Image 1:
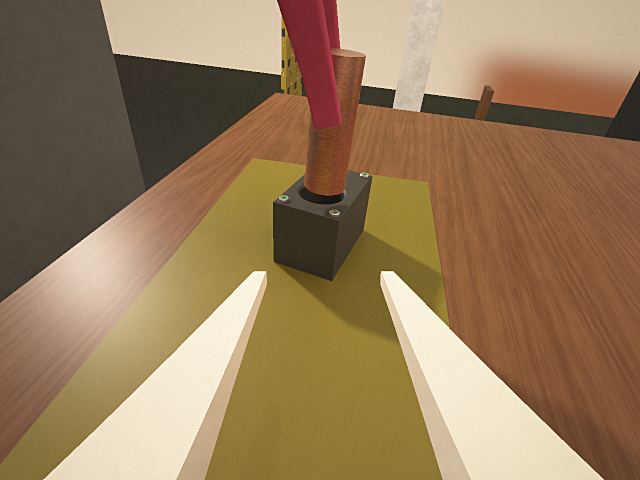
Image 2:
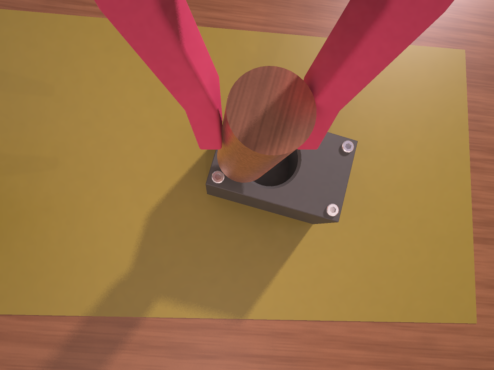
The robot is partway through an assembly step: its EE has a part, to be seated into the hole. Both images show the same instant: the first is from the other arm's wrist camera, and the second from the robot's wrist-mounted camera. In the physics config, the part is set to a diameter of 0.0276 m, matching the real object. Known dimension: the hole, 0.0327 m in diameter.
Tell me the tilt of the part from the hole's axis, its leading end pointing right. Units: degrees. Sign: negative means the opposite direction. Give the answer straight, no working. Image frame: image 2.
-1

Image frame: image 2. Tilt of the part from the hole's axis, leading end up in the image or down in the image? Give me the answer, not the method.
up

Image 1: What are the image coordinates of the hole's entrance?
[322, 192]

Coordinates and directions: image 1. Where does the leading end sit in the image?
[324, 185]

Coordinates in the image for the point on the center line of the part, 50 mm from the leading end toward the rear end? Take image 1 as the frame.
[334, 109]

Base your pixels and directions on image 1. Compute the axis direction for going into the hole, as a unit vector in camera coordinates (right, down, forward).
[-0.08, 0.80, 0.59]

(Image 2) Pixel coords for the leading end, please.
[243, 156]

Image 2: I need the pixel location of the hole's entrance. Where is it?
[269, 157]

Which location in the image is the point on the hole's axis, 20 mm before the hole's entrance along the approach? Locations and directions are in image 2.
[276, 149]

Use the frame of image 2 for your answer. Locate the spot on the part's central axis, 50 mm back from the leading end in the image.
[257, 133]

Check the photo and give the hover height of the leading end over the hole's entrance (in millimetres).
13 mm

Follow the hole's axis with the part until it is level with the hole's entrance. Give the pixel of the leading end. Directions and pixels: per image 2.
[241, 161]

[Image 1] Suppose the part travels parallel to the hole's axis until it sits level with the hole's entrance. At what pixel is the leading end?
[323, 202]
